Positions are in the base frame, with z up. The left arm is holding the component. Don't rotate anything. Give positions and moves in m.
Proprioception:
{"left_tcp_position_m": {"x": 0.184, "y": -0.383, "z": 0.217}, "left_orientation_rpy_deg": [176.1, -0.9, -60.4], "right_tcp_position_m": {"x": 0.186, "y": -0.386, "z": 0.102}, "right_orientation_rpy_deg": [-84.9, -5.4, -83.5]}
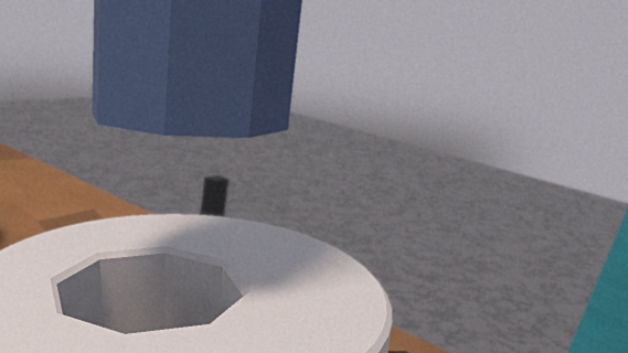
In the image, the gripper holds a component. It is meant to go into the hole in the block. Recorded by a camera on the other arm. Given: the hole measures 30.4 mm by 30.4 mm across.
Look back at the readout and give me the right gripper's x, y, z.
{"x": 0.186, "y": -0.386, "z": 0.102}
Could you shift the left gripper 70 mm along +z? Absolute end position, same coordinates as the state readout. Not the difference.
{"x": 0.184, "y": -0.383, "z": 0.287}
